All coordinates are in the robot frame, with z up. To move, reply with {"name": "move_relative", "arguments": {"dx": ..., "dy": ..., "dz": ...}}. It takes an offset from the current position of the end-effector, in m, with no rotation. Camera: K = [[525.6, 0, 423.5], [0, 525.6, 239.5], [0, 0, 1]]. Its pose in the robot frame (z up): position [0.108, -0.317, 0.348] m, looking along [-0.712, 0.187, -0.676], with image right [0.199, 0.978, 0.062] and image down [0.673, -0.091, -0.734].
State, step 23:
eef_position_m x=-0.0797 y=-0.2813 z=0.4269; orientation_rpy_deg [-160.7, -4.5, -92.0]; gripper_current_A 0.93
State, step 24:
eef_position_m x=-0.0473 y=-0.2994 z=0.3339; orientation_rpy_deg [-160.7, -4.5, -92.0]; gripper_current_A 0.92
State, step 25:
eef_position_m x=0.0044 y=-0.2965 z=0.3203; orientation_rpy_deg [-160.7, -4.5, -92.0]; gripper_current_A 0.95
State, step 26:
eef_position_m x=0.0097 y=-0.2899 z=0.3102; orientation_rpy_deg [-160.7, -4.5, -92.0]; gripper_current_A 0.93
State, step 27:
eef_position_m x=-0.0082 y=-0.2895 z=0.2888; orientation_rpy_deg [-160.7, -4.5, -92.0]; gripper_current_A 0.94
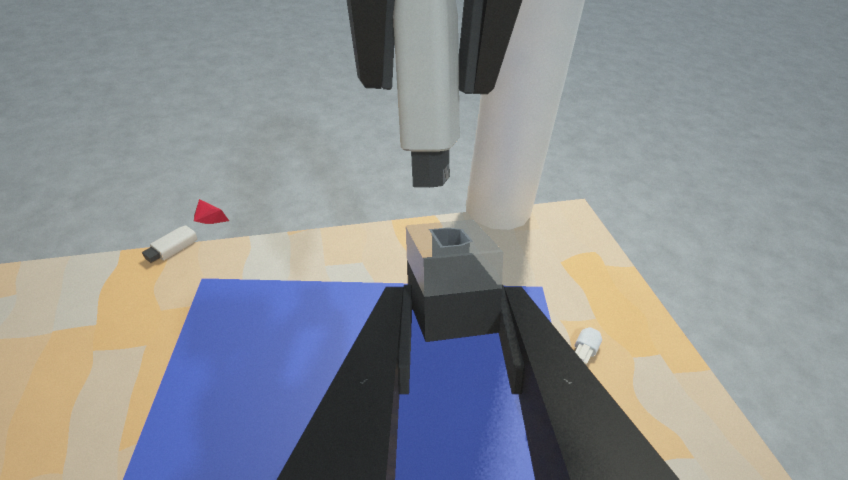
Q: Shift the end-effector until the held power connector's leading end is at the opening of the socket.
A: {"name": "move_relative", "arguments": {"dx": 0.0060, "dy": 0.0049, "dz": -0.0144}}

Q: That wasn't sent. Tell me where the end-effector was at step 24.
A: x=-0.0473 y=-0.2994 z=0.3339
